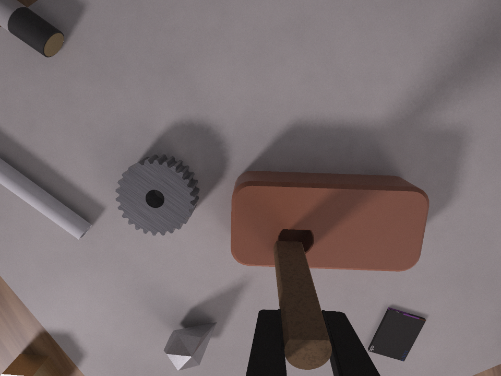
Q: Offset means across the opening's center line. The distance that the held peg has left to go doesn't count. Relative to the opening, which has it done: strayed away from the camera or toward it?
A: away

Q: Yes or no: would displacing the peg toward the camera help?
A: Yes

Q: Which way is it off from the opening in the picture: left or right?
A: Left

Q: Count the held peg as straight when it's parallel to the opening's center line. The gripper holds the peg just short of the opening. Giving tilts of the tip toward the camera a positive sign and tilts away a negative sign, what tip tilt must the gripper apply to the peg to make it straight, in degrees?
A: -3°

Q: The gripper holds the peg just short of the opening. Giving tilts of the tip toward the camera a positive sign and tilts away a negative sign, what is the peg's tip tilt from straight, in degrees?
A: +3°
